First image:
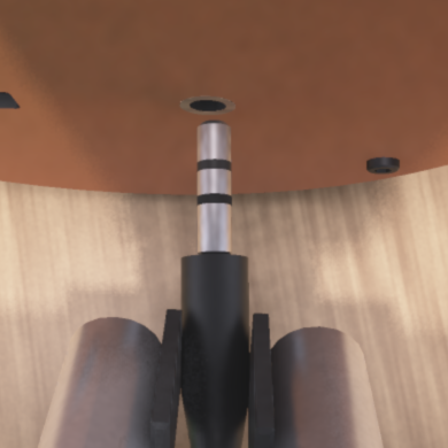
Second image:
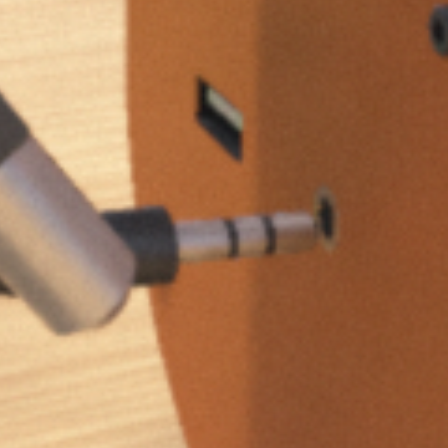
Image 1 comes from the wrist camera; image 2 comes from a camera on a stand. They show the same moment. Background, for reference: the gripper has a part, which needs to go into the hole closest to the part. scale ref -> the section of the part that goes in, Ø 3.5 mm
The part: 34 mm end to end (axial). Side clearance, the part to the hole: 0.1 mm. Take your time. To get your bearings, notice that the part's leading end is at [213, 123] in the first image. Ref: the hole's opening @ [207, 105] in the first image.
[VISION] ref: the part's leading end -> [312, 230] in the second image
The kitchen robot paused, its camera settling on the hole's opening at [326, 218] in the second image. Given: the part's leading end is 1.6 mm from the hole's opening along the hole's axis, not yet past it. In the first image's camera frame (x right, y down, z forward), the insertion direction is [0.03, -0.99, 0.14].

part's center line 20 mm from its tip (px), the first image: [215, 318]
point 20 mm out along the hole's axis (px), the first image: [201, 301]
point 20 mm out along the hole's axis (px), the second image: [112, 233]
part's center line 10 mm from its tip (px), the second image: [207, 240]
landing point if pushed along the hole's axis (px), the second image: [329, 229]
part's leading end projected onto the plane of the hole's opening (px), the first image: [214, 108]
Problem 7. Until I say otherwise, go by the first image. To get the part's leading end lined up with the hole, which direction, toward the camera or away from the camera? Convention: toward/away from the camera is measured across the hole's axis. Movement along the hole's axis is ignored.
toward
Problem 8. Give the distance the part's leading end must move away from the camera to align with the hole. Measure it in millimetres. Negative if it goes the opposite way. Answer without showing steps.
-1
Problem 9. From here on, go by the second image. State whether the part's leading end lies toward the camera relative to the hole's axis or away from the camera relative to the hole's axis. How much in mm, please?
0 mm
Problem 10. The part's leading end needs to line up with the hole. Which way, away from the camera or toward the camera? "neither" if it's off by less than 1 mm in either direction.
neither
